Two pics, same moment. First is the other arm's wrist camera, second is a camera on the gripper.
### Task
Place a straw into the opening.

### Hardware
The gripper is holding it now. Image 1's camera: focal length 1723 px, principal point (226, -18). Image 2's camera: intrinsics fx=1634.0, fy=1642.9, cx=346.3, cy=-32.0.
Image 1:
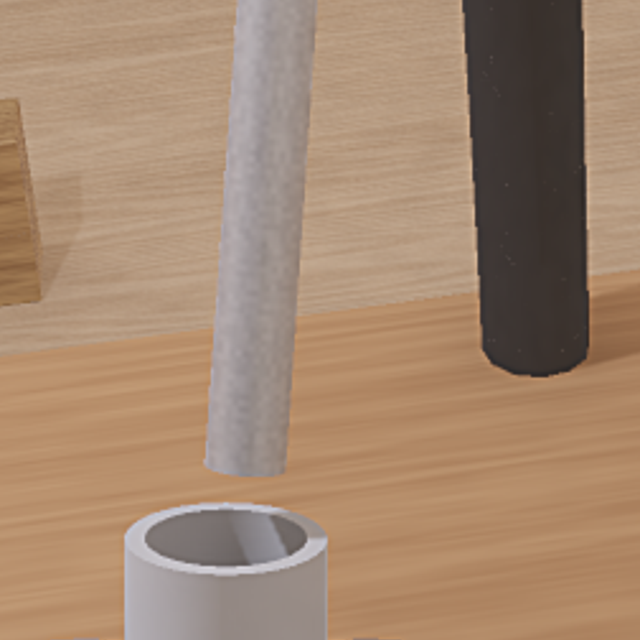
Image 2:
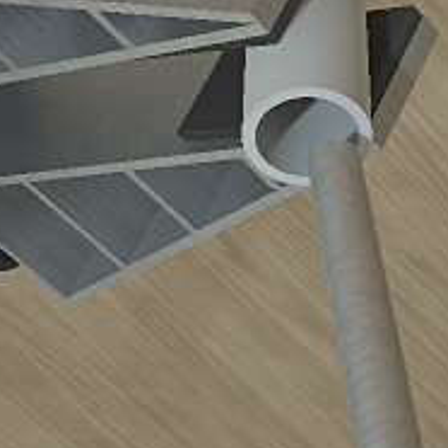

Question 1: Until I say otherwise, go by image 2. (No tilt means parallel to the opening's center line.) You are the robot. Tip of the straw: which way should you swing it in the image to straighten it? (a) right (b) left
a
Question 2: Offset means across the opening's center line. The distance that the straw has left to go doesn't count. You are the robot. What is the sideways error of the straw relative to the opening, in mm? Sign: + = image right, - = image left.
+2.6 mm
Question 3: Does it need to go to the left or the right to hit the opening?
left
